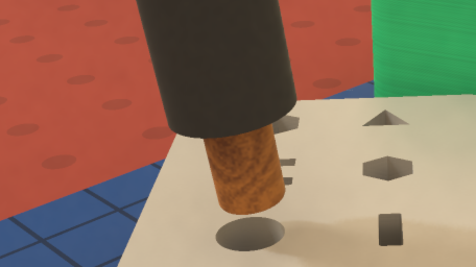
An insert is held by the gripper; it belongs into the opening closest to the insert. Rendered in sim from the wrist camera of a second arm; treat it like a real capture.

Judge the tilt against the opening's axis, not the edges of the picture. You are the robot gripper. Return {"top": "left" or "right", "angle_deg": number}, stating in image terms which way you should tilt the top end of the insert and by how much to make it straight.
{"top": "right", "angle_deg": 6}
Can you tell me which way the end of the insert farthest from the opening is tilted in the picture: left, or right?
Left
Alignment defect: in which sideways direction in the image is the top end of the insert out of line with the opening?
Left
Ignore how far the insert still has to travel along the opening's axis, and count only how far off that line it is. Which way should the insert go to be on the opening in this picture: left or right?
left
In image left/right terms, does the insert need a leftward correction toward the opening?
Yes
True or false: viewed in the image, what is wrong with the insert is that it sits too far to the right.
True
